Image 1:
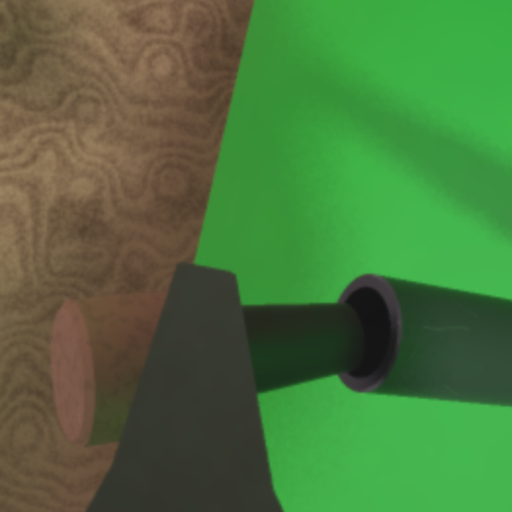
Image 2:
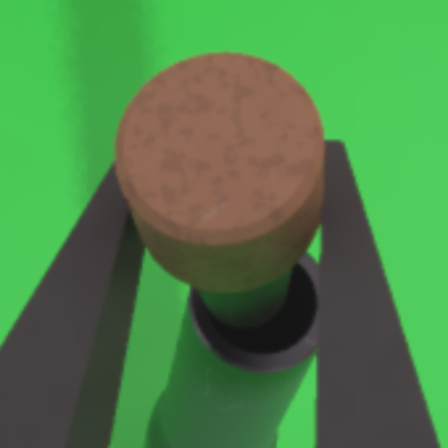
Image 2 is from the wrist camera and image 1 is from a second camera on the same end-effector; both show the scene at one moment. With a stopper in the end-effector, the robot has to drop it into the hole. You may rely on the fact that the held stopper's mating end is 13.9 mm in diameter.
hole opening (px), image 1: (361, 331)
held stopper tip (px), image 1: (344, 336)
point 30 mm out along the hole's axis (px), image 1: (188, 307)
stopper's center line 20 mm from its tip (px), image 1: (231, 351)
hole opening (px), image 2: (262, 299)
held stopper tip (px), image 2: (245, 285)
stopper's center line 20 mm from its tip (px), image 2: (235, 230)
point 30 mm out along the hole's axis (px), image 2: (304, 185)
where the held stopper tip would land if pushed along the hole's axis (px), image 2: (244, 289)
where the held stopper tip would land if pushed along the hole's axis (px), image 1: (351, 337)

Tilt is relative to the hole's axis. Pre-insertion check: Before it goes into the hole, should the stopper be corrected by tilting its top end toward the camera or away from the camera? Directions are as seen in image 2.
Its top end should be tilted 10° away from the camera.

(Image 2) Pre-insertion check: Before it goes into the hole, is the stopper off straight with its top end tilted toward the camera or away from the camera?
Its top end is tilted 10° toward the camera.

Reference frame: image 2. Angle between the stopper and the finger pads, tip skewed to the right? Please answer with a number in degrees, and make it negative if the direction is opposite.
-1

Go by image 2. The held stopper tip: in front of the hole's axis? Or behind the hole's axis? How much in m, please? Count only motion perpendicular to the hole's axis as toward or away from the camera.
0.0004 m behind

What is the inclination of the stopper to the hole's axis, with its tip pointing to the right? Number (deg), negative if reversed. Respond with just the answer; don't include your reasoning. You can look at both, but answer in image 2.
+8

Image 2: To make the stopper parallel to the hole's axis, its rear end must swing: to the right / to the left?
right

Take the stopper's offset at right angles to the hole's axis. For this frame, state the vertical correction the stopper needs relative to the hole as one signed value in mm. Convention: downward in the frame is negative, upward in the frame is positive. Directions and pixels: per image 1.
+1.1 mm
